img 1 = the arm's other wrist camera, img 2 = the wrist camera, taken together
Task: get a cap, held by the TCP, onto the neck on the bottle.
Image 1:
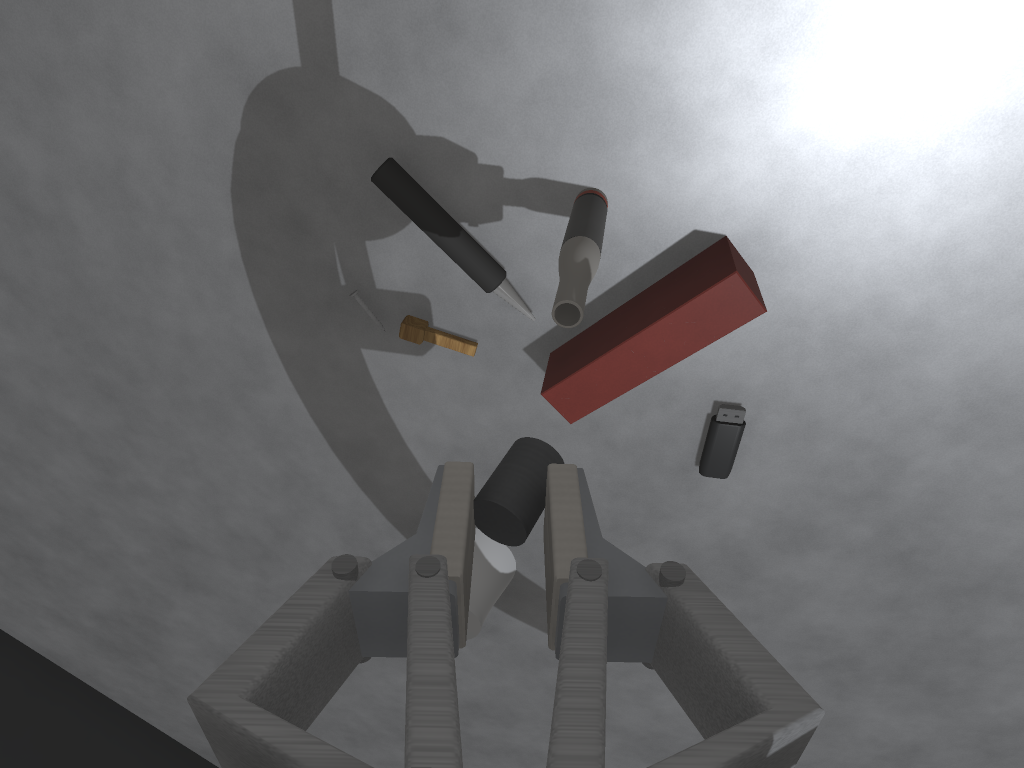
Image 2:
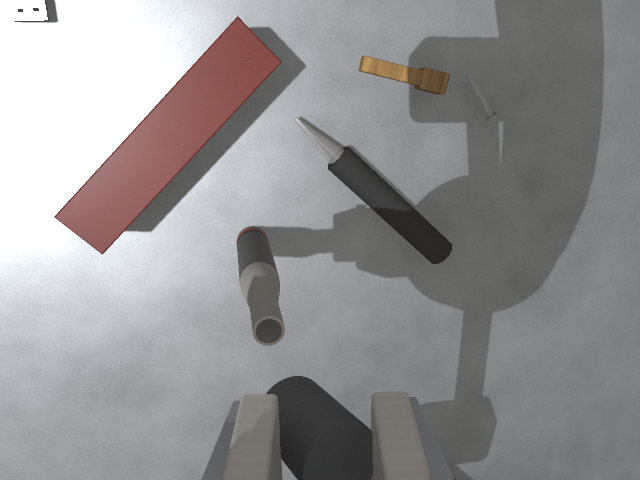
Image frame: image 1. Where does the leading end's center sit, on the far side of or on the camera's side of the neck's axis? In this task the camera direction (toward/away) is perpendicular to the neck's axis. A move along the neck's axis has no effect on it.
Far side
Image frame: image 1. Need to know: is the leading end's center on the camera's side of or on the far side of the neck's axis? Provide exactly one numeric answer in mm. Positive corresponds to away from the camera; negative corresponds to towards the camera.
9.4
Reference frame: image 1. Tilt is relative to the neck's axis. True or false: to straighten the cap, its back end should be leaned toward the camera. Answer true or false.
true
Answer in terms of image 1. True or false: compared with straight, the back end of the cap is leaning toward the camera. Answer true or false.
false
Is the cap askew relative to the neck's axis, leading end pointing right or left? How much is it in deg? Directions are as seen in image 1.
16° right
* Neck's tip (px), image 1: (567, 314)
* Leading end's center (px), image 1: (538, 459)
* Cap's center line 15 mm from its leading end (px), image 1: (511, 501)
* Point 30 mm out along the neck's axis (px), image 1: (556, 365)
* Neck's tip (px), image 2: (268, 331)
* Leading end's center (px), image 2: (291, 409)
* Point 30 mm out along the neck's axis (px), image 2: (277, 379)
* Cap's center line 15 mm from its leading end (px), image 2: (324, 444)
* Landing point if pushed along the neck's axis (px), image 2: (268, 303)
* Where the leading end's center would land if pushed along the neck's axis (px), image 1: (563, 339)
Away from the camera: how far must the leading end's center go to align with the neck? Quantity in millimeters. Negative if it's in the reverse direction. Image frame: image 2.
9.3
